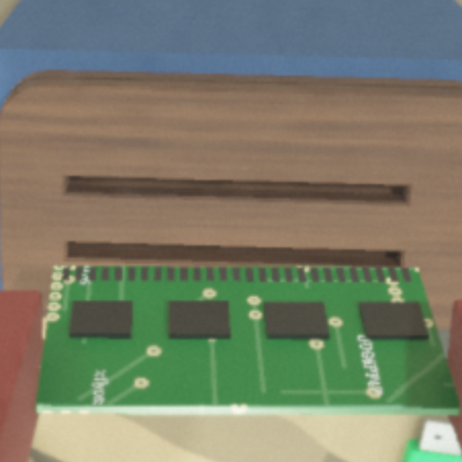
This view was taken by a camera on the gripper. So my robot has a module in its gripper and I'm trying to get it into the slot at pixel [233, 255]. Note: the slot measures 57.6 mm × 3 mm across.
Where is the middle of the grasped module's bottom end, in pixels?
x=235, y=270
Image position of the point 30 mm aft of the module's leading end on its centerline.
x=247, y=404
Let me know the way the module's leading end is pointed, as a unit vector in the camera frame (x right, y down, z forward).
[0.00, -0.53, 0.85]
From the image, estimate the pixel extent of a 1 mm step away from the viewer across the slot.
5.4
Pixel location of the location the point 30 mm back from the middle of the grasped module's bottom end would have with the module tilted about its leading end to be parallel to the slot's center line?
x=242, y=364
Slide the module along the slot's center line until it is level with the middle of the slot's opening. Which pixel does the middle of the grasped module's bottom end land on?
x=232, y=224
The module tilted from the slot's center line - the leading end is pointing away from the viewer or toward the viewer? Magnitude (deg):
Toward, 12°
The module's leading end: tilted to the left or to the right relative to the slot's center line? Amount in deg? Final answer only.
Left, 1°
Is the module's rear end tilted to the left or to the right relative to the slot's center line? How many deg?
Right, 1°
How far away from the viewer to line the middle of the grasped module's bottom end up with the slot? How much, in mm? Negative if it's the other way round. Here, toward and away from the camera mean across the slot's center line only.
+6
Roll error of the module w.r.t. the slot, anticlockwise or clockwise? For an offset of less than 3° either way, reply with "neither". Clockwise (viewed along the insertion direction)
neither
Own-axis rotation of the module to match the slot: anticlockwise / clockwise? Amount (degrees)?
0°
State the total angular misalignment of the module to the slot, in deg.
12°
